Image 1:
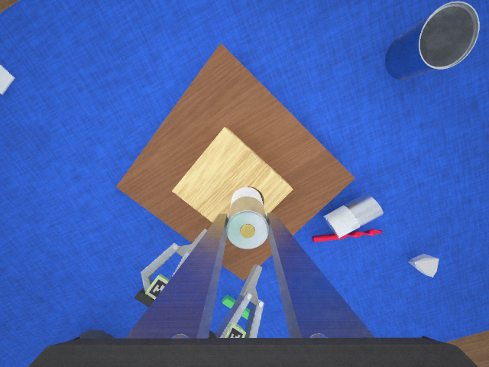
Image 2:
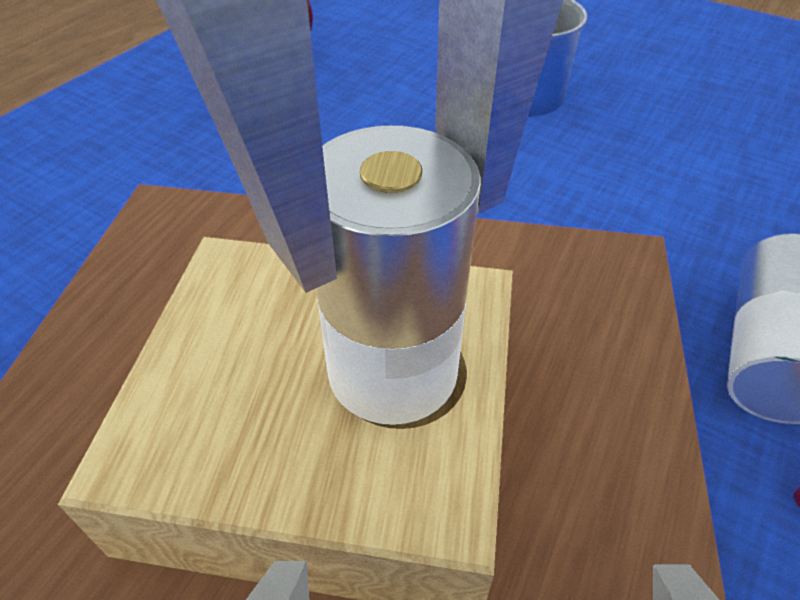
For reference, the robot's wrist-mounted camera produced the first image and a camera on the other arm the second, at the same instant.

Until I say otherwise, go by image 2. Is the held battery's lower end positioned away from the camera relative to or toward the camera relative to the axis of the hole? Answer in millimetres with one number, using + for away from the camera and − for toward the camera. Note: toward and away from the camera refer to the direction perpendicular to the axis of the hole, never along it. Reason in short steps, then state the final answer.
Image 2: tip at (392, 368), hole at (400, 370)
Image 1: tip at (246, 201), hole at (248, 201)
Let g be the gap along the axis, d the offset away from image 2's camera, and s the offset to the right in image 2
s ≈ -2.0 mm
In image 2 it looks 0.5 mm out along the axis: 0.58 g + 0.81 d + 0.01 s = 0.5
In image 1 it looks -0.2 mm out along the axis: 0.36 g - 0.78 d + 0.52 s = -0.2
Solving: g = 1.5 mm, d = -0.4 mm
=> -0.4
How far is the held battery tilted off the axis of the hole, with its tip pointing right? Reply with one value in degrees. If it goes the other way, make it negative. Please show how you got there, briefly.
Tip at (392, 368)
50 mm back along its center line: (391, 219)
If it were straight, that would be at (389, 220)
The difference has a component of 2.4 px right
At about 5.07 px/mm, that's 2.4 / 5.07 = 0.5 mm
Its back end leans asin(0.5 / 50) = 1° that way, so its tip points left
=> -1
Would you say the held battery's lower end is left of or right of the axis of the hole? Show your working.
Tip at (392, 368), hole at (400, 370)
Gap along the axis ≈ 1.5 mm
Pushed straight in, it lands at (392, 372)
Its miss has a component of 7.9 px left
Scale that way ≈ 3.88 px/mm
Offset = 7.9 / 3.88 = 2.0 mm
=> Left
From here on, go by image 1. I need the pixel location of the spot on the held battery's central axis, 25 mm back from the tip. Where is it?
(246, 211)
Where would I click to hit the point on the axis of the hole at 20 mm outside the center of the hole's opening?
(248, 208)
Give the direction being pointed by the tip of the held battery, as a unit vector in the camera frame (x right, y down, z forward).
[0.00, -0.27, 0.96]
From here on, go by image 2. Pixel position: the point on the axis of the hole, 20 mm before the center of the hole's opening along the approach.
(400, 321)
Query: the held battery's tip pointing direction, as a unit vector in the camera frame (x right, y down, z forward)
[0.00, 0.67, 0.74]
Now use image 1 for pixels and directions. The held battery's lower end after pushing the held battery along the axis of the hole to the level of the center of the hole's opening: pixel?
(246, 201)
